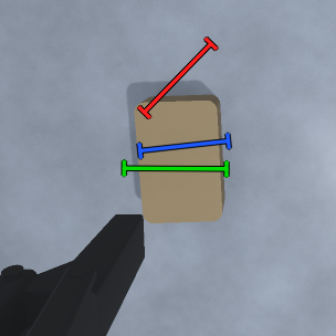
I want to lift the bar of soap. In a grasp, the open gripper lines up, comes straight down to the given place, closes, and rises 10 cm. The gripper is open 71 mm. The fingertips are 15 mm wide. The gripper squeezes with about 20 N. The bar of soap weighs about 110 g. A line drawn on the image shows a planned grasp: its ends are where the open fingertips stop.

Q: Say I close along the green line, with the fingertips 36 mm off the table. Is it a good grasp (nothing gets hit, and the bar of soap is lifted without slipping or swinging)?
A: No.
